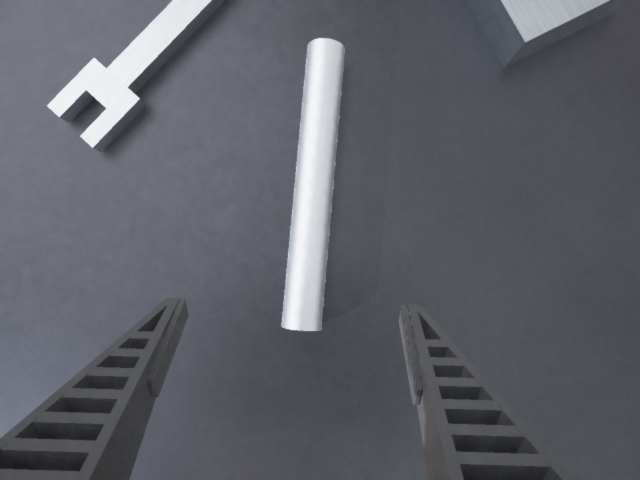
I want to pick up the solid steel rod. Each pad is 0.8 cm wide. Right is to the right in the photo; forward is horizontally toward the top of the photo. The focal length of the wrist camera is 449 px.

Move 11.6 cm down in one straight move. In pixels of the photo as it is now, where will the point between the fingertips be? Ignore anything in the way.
(306, 297)

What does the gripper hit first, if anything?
The table

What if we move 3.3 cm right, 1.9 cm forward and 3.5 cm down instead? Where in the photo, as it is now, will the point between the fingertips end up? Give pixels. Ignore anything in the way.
(378, 259)

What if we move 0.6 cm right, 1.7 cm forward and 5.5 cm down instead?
(315, 264)

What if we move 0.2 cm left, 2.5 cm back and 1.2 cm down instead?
(288, 377)

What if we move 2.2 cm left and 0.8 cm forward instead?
(228, 286)

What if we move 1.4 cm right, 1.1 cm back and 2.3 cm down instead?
(333, 334)

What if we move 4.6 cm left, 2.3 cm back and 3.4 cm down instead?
(186, 360)

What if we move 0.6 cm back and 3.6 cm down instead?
(299, 317)

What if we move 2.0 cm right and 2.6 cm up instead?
(360, 315)
